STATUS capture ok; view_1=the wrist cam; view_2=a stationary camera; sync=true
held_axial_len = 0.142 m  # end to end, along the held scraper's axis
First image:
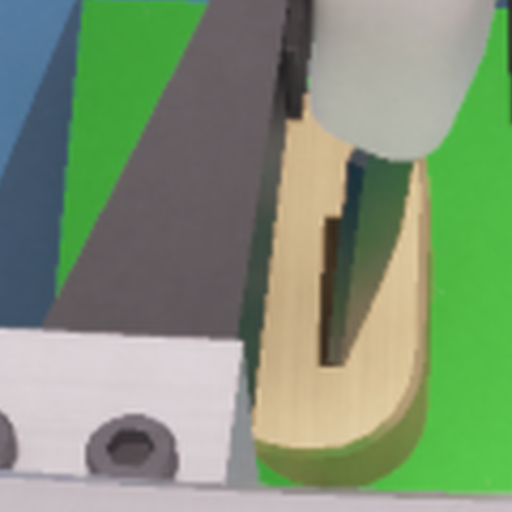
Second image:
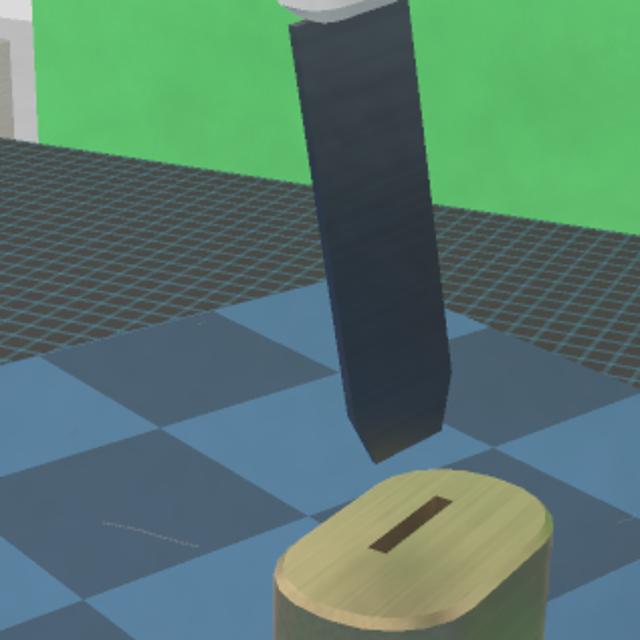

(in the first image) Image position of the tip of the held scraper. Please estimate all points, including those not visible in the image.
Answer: (361, 321)

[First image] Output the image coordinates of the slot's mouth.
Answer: (332, 290)

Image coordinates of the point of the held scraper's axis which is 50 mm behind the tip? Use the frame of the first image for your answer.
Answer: (389, 127)

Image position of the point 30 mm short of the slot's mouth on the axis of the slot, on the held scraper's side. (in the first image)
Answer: (313, 232)

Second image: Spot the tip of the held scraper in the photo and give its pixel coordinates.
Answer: (407, 446)

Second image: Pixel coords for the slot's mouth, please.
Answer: (411, 523)

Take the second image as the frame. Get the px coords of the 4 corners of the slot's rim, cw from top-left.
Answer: (367, 547), (435, 495), (453, 501), (386, 553)

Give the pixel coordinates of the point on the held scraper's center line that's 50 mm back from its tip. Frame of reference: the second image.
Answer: (359, 84)

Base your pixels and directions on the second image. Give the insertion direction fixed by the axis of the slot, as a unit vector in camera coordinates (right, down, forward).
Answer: [-0.03, 0.92, 0.38]

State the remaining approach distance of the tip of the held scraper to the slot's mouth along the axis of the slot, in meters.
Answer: 0.0082 m

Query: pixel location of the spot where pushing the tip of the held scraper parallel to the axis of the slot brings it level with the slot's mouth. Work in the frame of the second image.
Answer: (405, 501)

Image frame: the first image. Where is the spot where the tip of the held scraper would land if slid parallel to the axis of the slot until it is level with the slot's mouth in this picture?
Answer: (364, 333)

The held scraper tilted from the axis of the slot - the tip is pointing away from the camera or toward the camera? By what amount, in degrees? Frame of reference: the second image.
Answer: away, 6°

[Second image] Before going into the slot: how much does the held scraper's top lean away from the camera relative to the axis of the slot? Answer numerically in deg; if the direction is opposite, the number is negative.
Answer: -6

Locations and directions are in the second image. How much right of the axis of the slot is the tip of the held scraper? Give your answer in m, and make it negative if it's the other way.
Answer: -0.0010

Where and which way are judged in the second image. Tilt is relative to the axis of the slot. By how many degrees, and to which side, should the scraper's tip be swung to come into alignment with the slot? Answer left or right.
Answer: 9 degrees, left

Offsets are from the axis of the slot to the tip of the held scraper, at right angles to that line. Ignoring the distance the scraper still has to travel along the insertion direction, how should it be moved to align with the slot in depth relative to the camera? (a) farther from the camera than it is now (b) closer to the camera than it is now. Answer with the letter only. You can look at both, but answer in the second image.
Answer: b

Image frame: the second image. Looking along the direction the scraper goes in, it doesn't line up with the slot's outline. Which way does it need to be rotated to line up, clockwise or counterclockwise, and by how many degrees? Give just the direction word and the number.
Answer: counterclockwise 21

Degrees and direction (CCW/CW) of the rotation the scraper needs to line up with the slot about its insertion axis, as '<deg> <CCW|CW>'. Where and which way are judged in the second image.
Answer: 21 CCW
